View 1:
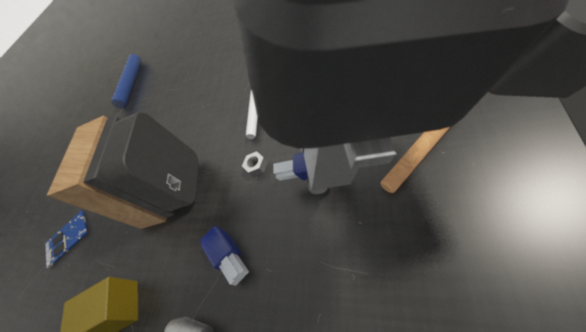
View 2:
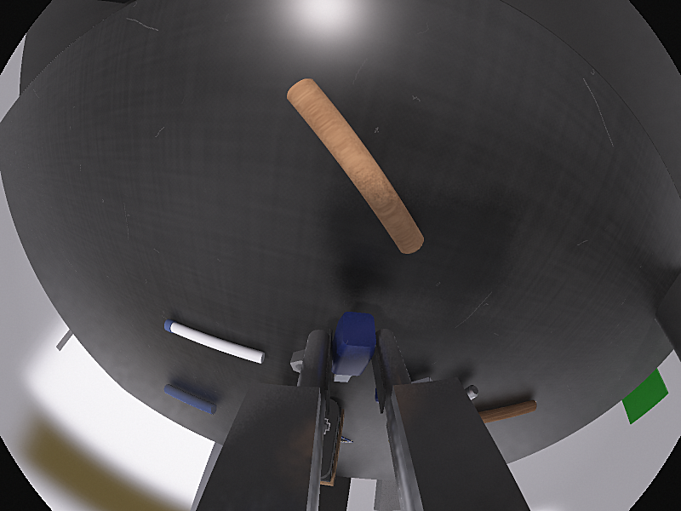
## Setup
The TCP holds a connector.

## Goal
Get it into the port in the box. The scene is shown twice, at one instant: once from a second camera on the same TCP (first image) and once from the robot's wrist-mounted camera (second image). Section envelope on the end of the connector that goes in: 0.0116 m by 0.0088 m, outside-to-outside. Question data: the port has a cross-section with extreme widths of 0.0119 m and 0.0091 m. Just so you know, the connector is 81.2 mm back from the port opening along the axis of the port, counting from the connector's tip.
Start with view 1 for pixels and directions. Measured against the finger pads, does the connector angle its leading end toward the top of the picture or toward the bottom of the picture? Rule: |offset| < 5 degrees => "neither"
up
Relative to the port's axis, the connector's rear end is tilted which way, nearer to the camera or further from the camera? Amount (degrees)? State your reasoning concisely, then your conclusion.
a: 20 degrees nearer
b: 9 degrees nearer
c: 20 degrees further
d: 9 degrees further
If it were straight, the connector would be seen about 72° from end-on
It's seen about 63° from end-on
Its rear end leans 72 - 63 = 9° nearer to the camera, so its leading end points further from the camera
So: b
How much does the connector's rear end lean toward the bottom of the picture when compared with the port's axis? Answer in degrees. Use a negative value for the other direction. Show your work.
Leading end at (277, 171)
10 mm back along its center line: (291, 169)
If it were straight, that would be at (291, 167)
The difference has a component of 1.5 px toward the bottom of the picture
At about 1.53 px/mm, that's 1.5 / 1.53 = 1.0 mm
Its rear end leans asin(1.0 / 10) = 6° that way, so its leading end points toward the top of the picture
So: 6
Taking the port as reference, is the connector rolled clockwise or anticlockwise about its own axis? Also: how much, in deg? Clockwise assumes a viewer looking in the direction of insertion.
8 degrees anticlockwise
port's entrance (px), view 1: (173, 182)
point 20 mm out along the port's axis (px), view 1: (196, 174)
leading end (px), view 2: (340, 371)
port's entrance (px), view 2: (321, 425)
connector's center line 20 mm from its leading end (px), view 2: (348, 353)
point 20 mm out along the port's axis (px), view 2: (319, 418)
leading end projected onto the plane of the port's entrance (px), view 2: (341, 420)
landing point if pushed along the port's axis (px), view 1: (178, 202)
